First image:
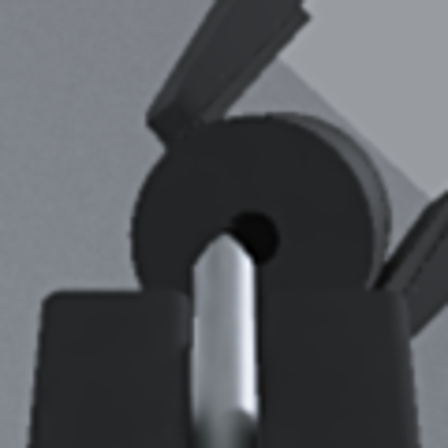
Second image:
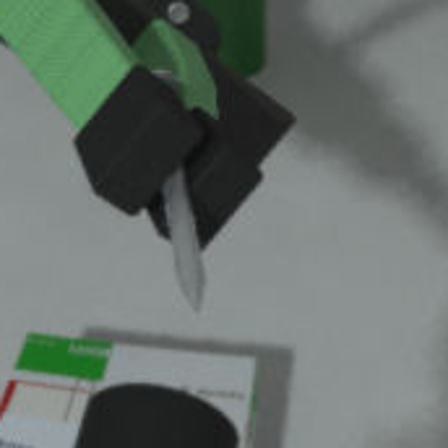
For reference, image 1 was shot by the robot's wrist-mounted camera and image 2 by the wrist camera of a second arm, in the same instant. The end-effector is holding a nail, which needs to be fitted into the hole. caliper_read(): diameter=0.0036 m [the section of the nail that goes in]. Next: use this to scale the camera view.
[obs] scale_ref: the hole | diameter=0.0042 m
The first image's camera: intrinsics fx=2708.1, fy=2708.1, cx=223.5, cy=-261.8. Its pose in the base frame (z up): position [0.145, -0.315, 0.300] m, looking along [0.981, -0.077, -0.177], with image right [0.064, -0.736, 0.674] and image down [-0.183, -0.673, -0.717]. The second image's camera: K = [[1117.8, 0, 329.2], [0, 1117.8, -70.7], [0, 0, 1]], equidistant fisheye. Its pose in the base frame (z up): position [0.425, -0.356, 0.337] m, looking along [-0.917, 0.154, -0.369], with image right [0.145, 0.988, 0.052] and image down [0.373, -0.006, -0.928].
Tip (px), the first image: (224, 238)
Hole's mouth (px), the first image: (251, 239)
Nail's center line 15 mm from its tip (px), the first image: (224, 335)
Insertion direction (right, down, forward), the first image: [0.10, 0.13, 0.99]
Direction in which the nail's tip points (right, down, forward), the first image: [0.00, -0.22, 0.98]
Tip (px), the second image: (197, 310)
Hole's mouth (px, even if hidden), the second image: (162, 424)
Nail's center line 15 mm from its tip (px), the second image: (183, 237)
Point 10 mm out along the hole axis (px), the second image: (179, 357)
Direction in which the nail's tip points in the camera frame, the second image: [0.22, 0.39, -0.90]
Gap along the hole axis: 17 mm
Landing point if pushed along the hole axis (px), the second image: (169, 423)
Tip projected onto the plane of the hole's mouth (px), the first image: (248, 225)
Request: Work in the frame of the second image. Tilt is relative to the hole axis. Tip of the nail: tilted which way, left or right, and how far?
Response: 16° to the right
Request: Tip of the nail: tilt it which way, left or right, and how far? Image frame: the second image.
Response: 16° to the left
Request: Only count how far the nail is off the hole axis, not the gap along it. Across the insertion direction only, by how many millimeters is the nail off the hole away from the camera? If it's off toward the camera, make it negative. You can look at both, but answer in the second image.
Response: -1 mm
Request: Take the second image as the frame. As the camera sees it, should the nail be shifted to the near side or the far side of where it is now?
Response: the far side
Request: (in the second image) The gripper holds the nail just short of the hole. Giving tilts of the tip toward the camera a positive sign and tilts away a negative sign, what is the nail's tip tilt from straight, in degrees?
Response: +14°
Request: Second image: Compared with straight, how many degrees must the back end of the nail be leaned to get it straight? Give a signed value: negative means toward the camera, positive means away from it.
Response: -14°
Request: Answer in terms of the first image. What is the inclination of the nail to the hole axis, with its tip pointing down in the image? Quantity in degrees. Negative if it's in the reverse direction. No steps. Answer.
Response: -20
